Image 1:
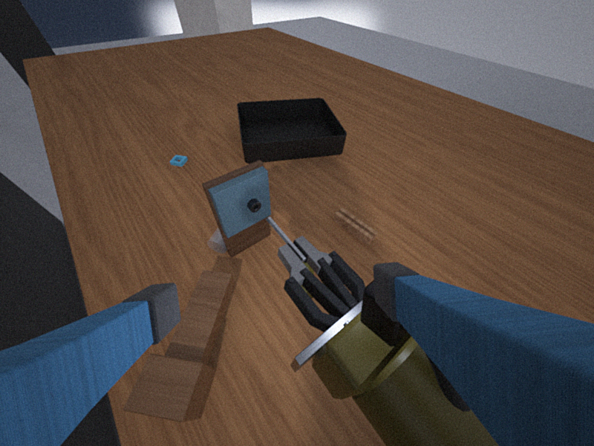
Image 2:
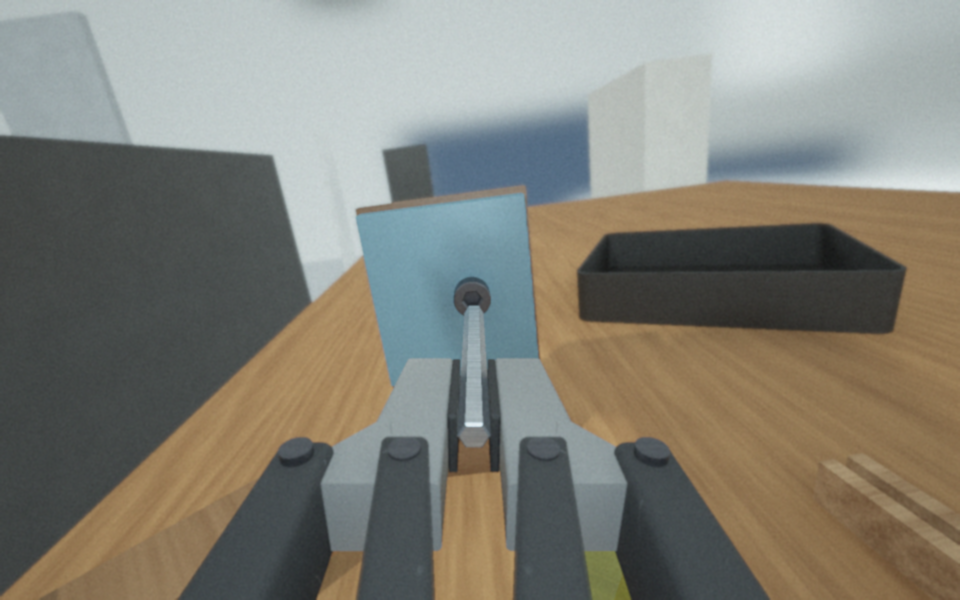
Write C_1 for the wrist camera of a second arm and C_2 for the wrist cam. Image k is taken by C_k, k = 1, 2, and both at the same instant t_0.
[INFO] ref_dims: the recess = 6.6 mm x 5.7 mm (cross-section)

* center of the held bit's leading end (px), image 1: (268, 218)
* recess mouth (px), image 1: (256, 207)
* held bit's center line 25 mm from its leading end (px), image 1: (282, 234)
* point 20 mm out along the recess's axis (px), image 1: (266, 218)
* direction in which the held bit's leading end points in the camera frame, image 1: [-0.60, -0.65, 0.47]
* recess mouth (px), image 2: (472, 300)
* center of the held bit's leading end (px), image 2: (473, 313)
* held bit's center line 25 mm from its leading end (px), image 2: (473, 348)
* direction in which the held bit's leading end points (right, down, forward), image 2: [0.00, -0.34, 0.94]
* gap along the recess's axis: 23.4 mm
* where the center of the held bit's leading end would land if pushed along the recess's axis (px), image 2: (472, 291)
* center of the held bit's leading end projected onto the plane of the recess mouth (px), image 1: (256, 205)

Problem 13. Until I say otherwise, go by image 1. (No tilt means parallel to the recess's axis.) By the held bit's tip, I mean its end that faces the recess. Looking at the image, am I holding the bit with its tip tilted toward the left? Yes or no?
No

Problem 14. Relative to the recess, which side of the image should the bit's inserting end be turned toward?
Left

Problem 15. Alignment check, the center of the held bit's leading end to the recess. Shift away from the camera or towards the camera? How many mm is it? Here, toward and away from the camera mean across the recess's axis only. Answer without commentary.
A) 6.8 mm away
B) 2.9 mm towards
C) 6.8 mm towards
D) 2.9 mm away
D

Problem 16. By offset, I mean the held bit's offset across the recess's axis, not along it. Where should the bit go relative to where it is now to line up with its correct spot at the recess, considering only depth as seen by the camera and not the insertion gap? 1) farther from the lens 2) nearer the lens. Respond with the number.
1

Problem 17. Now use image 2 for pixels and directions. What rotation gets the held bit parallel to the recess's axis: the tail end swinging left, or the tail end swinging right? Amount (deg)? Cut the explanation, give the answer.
1.3 degrees right

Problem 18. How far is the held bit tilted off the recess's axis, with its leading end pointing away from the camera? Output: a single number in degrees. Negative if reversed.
-1.2
